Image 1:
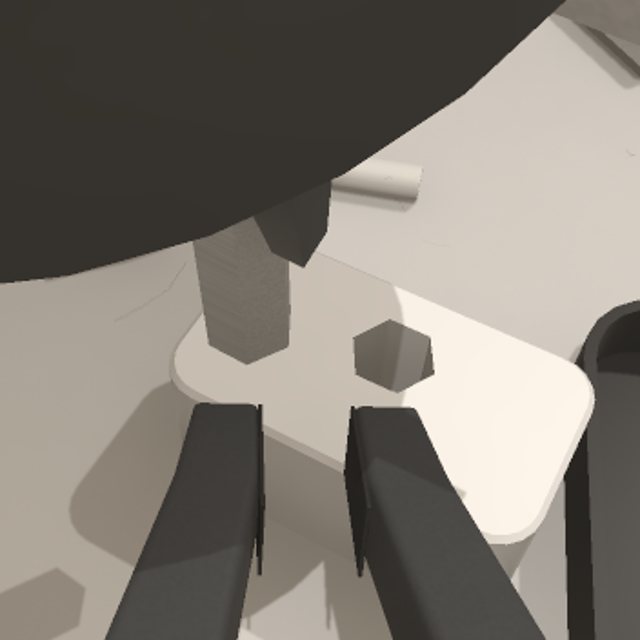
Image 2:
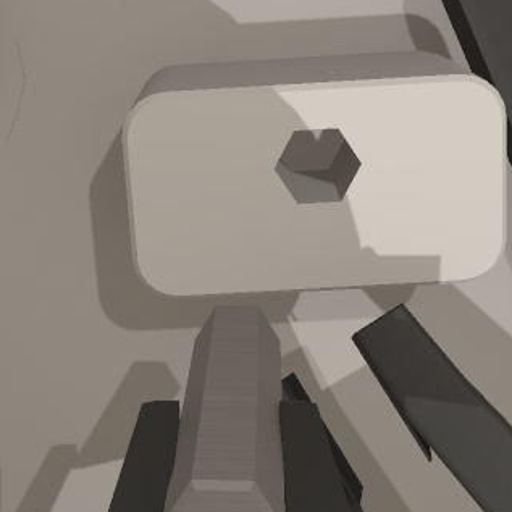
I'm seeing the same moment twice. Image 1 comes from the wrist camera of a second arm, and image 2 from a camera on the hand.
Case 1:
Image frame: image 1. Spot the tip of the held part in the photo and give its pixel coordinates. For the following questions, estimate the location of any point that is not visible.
[250, 330]

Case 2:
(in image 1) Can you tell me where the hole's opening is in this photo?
[393, 355]

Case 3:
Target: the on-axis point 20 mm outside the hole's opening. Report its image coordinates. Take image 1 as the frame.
[405, 287]

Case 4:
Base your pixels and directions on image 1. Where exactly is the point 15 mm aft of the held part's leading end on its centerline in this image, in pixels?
[244, 267]

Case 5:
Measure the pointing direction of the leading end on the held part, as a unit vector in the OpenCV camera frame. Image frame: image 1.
[0.04, 0.57, 0.82]

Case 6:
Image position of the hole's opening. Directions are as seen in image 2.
[317, 166]

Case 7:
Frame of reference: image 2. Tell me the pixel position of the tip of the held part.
[237, 338]

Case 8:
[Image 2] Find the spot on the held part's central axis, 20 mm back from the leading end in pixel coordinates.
[232, 401]

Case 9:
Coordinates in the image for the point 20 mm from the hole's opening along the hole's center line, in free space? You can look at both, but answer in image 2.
[329, 198]

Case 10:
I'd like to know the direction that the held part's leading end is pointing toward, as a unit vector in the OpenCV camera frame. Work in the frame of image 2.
[0.04, -0.20, 0.98]

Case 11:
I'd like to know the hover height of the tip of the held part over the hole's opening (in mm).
23.3

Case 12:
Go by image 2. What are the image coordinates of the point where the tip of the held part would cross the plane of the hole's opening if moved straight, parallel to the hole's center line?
[237, 283]

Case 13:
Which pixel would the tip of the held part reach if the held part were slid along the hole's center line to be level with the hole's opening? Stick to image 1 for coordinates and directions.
[253, 408]

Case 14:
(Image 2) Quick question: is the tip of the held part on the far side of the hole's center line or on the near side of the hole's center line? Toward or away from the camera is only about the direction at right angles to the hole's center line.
Far side

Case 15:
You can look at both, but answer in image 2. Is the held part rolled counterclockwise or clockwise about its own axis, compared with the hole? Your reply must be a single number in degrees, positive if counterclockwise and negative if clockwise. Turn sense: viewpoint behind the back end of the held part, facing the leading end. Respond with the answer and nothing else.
-4

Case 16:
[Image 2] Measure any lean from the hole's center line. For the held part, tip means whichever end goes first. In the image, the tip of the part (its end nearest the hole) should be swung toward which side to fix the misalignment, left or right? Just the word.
left

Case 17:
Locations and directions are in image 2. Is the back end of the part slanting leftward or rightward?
It slants leftward.

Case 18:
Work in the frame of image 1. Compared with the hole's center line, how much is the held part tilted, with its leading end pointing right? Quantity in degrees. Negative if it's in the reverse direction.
2

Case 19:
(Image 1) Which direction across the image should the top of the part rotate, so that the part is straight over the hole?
Right

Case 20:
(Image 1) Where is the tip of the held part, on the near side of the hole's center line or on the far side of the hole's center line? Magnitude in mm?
13.4 mm to the near side

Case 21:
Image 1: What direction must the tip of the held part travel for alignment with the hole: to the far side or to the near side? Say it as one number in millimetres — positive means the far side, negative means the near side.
13.4
